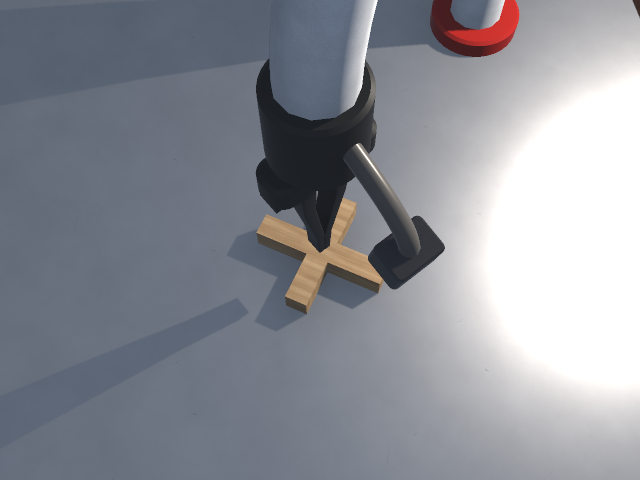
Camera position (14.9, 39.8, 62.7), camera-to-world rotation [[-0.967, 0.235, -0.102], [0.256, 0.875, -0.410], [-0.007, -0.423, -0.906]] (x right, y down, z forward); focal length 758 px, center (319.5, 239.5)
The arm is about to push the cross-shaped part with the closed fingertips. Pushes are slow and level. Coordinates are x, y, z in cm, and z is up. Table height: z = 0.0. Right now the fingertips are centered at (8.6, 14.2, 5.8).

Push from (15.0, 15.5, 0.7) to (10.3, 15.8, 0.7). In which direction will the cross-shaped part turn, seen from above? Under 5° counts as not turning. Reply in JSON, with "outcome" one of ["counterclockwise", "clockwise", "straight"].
{"outcome": "counterclockwise"}
